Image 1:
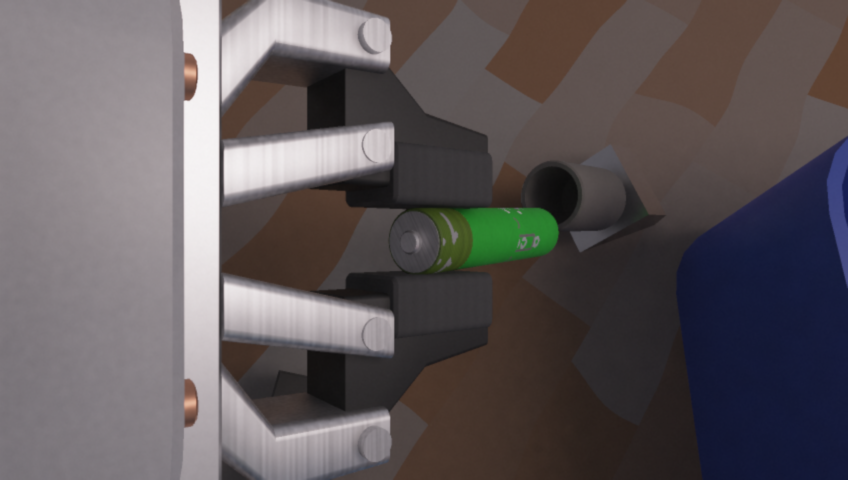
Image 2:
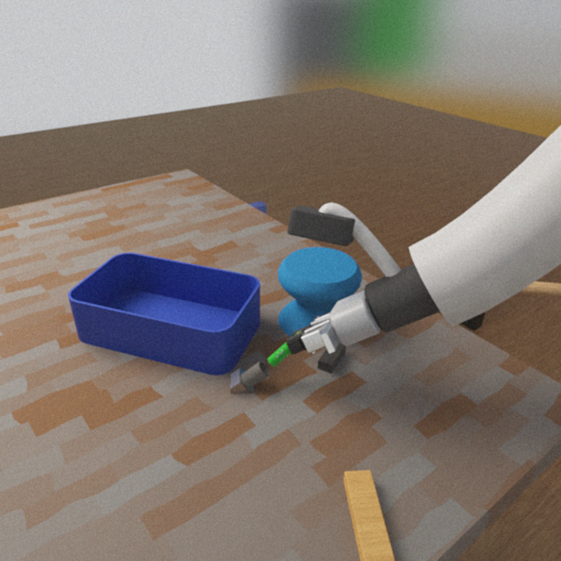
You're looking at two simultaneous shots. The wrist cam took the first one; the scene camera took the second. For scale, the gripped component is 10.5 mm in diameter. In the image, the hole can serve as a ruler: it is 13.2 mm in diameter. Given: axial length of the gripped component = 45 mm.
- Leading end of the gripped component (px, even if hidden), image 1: [536, 232]
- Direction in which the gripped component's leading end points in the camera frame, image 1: [0.58, -0.05, 0.81]
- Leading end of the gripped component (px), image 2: [271, 362]
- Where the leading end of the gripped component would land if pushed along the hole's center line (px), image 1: [549, 232]
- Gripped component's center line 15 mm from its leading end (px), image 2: [282, 353]
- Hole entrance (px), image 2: [264, 368]

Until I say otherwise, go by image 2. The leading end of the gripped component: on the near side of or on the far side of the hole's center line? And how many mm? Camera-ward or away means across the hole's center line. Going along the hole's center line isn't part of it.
Far side, 8.0 mm

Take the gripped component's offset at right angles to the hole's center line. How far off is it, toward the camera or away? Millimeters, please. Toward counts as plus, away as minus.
-8.0 mm
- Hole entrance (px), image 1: [550, 196]

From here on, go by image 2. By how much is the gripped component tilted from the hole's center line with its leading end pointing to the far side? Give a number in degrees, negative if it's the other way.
-1
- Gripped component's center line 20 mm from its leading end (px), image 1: [490, 235]
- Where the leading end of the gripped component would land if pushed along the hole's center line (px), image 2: [266, 365]

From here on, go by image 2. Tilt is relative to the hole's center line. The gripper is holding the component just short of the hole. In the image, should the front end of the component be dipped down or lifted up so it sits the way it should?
up

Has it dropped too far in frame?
No

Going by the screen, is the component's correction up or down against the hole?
The correction is down on the screen.
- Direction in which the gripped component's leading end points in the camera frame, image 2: [-0.70, 0.65, 0.28]
